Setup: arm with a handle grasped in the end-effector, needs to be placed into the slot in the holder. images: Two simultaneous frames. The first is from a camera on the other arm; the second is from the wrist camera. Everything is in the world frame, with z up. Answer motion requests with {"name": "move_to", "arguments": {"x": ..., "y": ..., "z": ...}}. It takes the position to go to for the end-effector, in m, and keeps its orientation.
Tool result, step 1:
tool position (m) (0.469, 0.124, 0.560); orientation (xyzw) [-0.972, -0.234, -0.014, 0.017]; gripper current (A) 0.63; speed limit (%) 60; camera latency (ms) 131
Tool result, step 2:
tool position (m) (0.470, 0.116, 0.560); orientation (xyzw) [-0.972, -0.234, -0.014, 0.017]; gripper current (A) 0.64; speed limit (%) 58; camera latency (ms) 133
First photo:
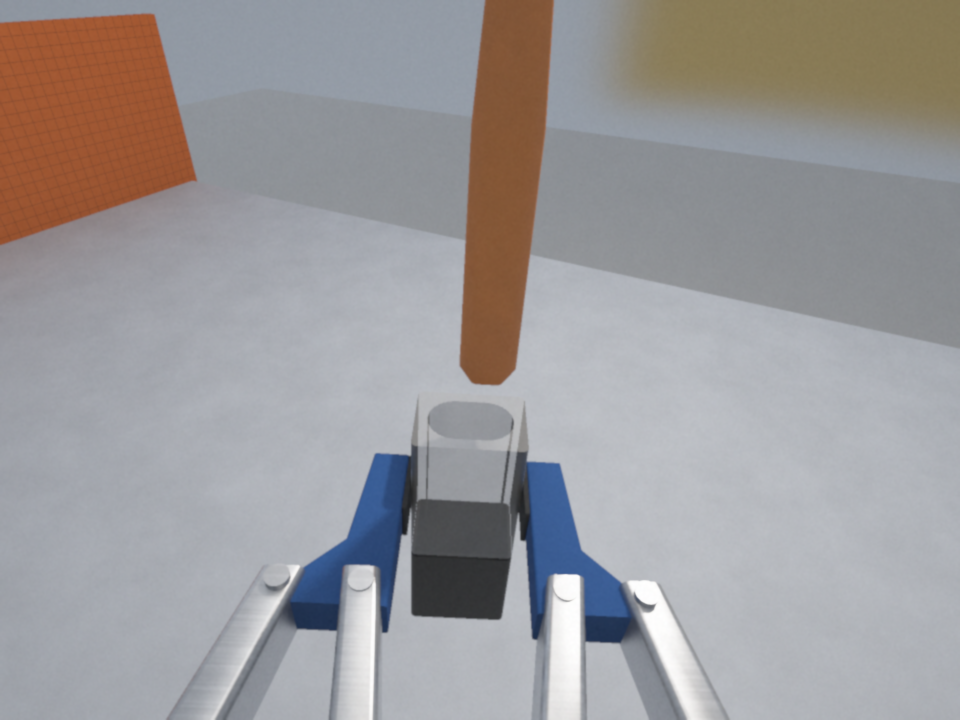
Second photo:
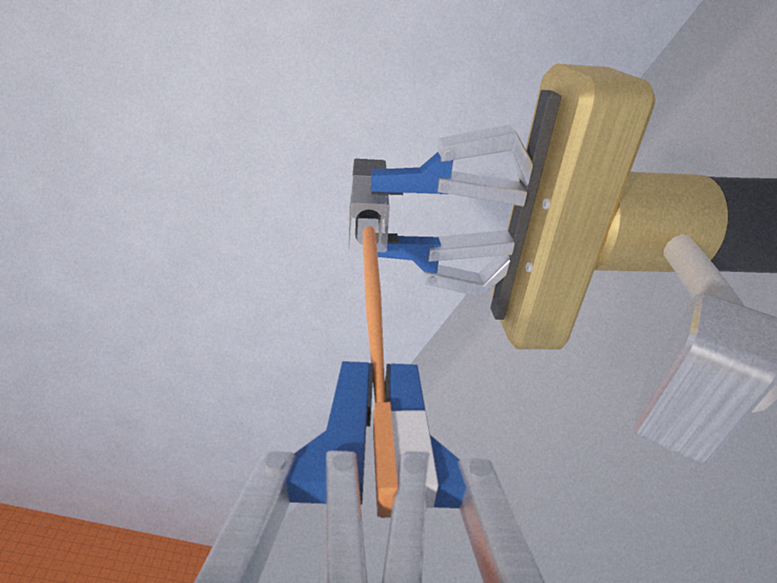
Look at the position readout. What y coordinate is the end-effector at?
0.116 m
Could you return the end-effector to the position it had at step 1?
{"name": "move_to", "arguments": {"x": 0.469, "y": 0.124, "z": 0.560}}
